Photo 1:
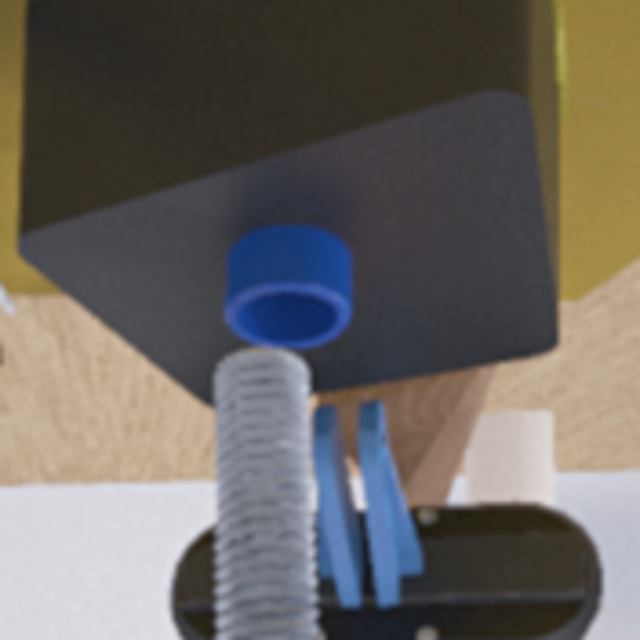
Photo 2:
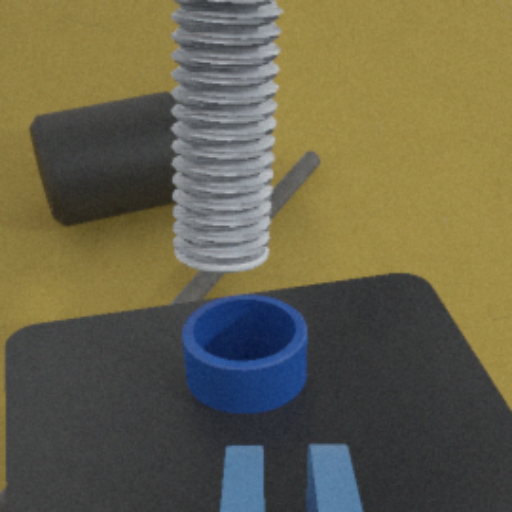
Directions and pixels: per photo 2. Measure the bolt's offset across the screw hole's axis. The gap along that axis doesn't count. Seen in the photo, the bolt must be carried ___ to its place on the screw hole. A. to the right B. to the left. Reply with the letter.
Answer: A
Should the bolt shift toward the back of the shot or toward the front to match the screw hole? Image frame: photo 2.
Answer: Toward the front
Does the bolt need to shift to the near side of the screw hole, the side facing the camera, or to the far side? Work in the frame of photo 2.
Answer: near
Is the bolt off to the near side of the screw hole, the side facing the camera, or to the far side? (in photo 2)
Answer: far
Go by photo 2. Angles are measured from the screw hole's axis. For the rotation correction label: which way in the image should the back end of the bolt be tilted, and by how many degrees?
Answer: Left, 4.5°
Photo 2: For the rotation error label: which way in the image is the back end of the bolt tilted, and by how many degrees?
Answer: Right, 4.5°
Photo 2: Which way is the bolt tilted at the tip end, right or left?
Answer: Left
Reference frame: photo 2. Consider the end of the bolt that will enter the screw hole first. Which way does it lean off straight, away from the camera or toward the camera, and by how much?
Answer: Toward the camera, 8.6°
